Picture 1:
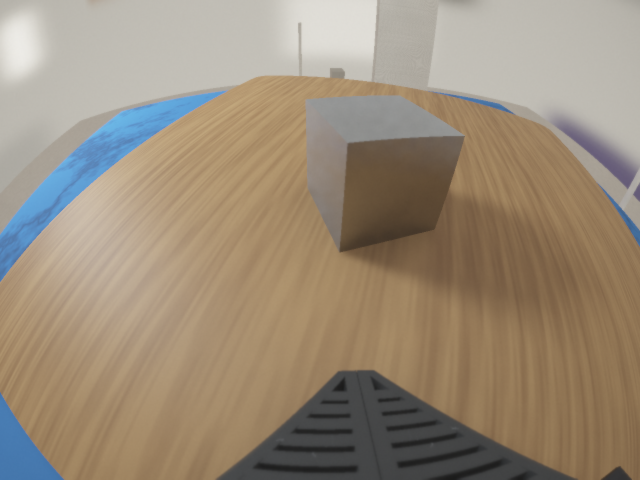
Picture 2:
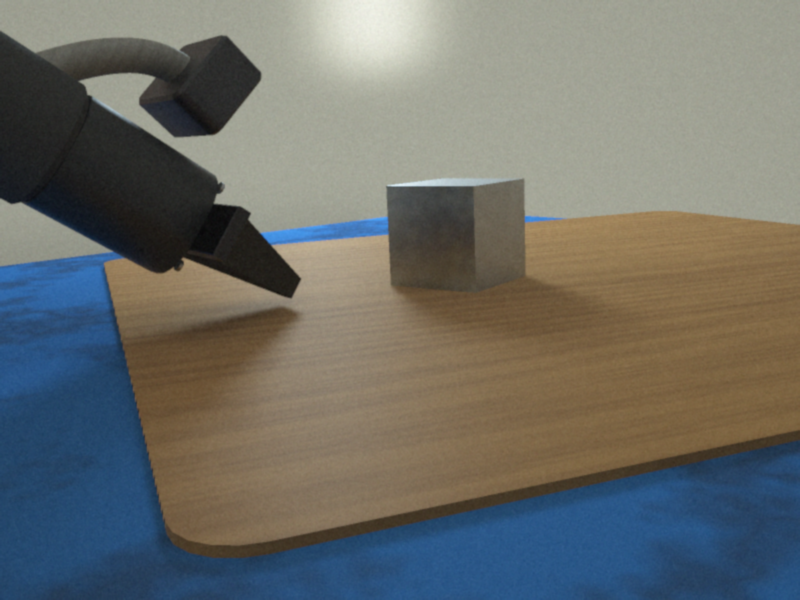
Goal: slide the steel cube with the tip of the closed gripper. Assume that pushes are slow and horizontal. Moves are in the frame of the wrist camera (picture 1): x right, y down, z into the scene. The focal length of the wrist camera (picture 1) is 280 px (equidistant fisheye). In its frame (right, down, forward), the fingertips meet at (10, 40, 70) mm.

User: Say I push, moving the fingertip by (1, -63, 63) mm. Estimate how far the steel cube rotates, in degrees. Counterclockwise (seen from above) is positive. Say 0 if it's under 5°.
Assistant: -32

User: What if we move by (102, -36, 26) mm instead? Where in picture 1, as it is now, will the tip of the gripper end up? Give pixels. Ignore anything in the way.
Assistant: (560, 249)

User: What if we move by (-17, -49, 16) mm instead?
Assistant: (294, 210)
